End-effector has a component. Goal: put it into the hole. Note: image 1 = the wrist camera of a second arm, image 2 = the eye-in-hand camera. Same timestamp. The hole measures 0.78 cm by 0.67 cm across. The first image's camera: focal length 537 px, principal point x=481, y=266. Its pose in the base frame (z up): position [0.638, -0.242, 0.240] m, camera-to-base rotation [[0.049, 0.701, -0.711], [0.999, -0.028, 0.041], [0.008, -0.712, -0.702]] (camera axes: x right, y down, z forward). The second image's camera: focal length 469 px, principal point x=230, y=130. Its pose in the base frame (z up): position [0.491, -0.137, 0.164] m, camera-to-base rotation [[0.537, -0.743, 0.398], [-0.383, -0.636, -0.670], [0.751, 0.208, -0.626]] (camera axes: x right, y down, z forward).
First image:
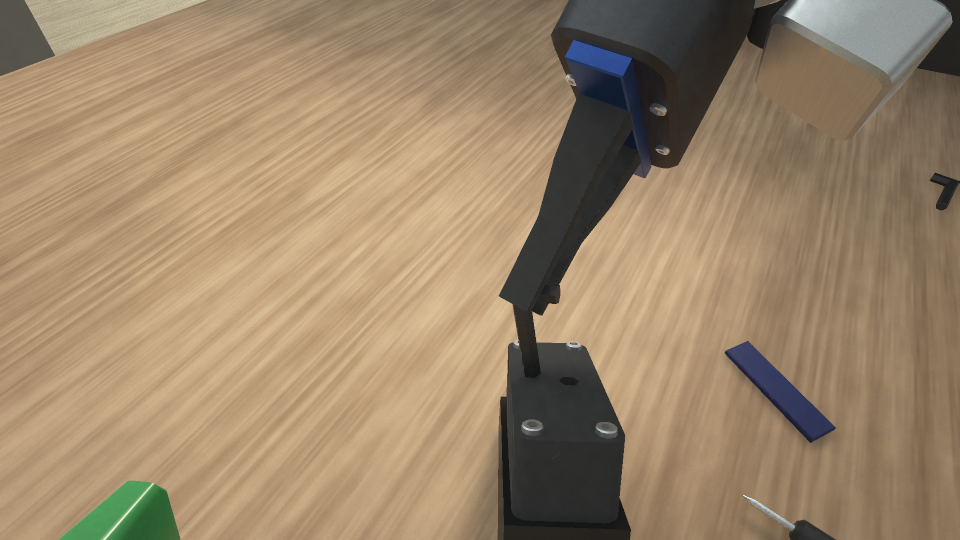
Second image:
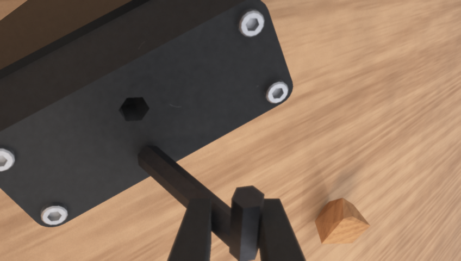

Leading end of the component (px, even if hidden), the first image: x=532, y=372
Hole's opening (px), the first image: x=569, y=381
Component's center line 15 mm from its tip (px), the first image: x=527, y=342
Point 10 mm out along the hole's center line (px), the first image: x=571, y=355
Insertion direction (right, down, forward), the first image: [-0.02, 0.97, 0.23]
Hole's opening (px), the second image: x=134, y=109
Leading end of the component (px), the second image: x=146, y=154
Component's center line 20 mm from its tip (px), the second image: x=193, y=195
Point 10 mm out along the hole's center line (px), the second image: x=142, y=130
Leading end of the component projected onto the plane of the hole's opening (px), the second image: x=145, y=152
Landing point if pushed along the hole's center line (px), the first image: x=532, y=375
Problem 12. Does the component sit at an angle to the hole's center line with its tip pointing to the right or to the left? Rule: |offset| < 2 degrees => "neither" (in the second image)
Left
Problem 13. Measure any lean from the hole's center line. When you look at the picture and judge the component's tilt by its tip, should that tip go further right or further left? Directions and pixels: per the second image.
The tip should go further right.
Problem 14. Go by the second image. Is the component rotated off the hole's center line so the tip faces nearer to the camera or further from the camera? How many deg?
7 degrees nearer
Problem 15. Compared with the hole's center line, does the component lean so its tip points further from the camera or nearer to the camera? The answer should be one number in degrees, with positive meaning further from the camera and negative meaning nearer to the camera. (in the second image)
-7
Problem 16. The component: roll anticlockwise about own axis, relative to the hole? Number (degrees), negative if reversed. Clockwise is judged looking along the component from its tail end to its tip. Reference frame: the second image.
-22
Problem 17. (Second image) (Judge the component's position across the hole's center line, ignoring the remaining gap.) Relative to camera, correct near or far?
Near
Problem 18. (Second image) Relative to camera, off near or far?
Far
